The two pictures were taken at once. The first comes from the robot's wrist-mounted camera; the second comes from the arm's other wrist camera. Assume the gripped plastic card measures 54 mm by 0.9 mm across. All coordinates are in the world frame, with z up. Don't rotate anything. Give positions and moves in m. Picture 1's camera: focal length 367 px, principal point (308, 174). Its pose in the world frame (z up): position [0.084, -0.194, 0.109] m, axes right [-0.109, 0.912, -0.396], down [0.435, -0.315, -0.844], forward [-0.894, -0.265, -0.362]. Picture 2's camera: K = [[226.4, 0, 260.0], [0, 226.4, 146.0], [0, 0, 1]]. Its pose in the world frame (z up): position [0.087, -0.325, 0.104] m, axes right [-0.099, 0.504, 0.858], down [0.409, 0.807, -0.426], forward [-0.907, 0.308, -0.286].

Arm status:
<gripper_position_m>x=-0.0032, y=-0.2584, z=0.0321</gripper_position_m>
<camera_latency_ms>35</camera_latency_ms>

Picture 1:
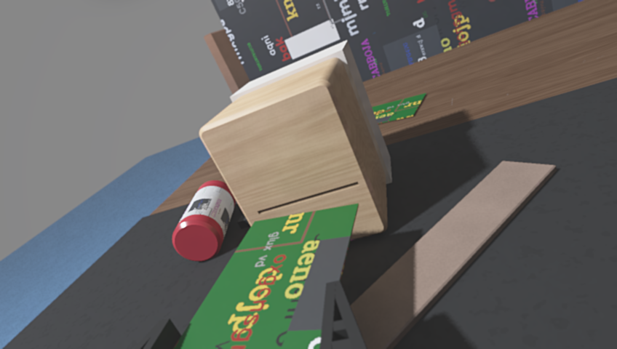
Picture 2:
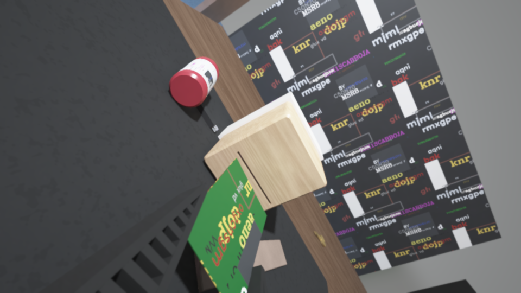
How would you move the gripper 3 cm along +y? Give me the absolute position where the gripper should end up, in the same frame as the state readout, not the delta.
x=-0.0032, y=-0.2284, z=0.0321
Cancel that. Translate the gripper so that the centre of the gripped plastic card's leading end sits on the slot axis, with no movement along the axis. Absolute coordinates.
x=-0.0032, y=-0.2591, z=0.0333
